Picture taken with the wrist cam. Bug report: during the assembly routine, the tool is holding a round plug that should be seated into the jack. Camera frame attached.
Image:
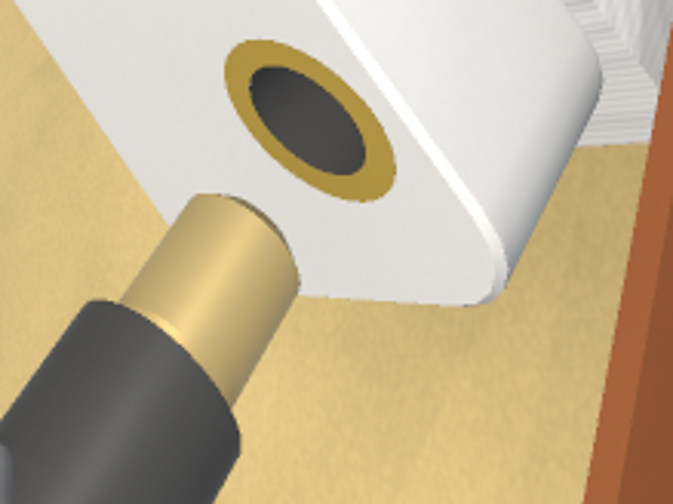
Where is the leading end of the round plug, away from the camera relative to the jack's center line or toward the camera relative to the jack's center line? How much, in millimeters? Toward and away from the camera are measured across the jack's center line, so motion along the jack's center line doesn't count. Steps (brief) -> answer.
Tip at [250, 232], jack at [305, 120]
Gap along the axis ≈ 8.0 mm
Pushed straight in, it lands at [300, 161]
Its miss has a component of 34.7 px away from the camera
Scale that way ≈ 6.59 px/mm
Offset = 34.7 / 6.59 = 5.3 mm
Answer: Away, 5.3 mm

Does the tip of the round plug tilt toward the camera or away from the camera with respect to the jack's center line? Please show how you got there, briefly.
Tip at [250, 232]
20 mm back along its center line: [109, 456]
If it were straight, that would be at [97, 450]
The difference has a component of 4.2 px toward the camera
At about 4.98 px/mm, that's 4.2 / 4.98 = 0.8 mm
Its back end leans asin(0.8 / 20) = 2° that way, so its tip points away from the camera
Answer: Away

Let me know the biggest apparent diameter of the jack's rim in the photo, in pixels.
144 px

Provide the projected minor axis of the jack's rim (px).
71 px

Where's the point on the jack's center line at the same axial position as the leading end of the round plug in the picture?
[254, 191]
